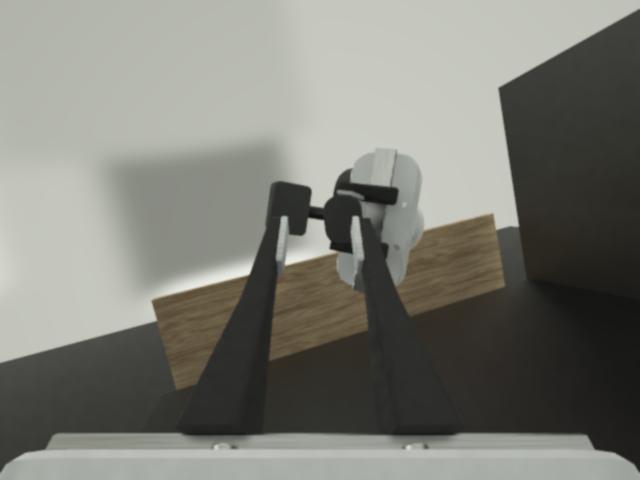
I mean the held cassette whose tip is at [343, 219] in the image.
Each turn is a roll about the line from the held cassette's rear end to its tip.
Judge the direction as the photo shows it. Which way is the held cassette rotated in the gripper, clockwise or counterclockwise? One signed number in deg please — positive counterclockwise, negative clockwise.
15

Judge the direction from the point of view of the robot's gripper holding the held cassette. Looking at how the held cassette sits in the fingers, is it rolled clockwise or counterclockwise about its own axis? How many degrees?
clockwise, 15°

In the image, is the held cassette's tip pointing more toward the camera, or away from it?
toward
